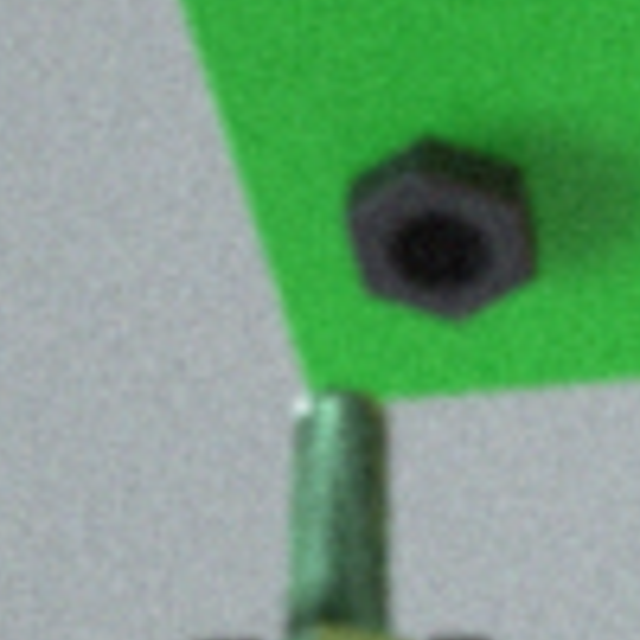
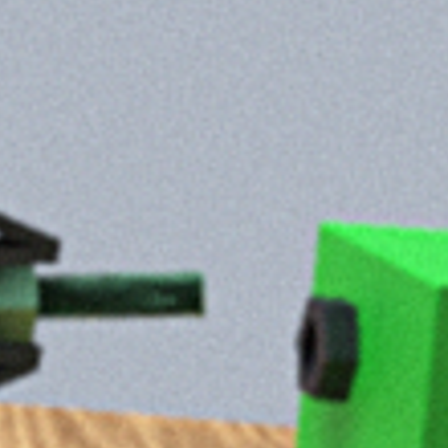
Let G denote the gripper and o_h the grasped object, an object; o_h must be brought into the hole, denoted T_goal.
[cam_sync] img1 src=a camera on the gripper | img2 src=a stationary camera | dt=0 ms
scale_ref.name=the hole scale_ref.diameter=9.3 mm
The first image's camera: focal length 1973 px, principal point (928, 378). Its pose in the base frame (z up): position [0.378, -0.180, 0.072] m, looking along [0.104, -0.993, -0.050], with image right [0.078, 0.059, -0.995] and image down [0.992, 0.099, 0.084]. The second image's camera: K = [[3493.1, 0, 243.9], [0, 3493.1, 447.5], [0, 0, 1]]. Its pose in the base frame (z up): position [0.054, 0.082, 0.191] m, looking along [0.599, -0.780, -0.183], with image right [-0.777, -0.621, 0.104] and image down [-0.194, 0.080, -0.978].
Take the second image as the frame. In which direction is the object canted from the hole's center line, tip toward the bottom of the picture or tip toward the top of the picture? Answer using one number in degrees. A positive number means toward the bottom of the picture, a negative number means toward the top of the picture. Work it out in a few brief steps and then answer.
Tip at (202, 294)
30 mm back along its center line: (14, 298)
If it were straight, that would be at (16, 282)
The difference has a component of 15.9 px toward the bottom of the picture
At about 6.4 px/mm, that's 15.9 / 6.4 = 2.5 mm
Its back end leans asin(2.5 / 30) = 5° that way, so its tip points toward the top of the picture
Answer: -5
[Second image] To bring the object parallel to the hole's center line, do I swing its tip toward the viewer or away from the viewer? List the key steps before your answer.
If it were straight, the object would be seen about 76° from end-on
It's seen about 80° from end-on
Its back end leans 80 - 76 = 4° away from the viewer, so its tip points toward the viewer
Answer: Away
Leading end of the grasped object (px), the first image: (342, 417)
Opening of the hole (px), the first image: (439, 253)
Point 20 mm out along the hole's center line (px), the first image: (418, 406)
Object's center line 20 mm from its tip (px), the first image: (339, 605)
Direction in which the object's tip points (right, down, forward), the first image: [-0.19, -0.71, 0.68]
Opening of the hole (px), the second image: (309, 347)
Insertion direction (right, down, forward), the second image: [0.96, 0.05, 0.26]
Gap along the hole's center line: 17.8 mm
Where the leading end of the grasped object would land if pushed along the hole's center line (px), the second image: (310, 301)
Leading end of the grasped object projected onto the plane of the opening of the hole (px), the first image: (366, 281)
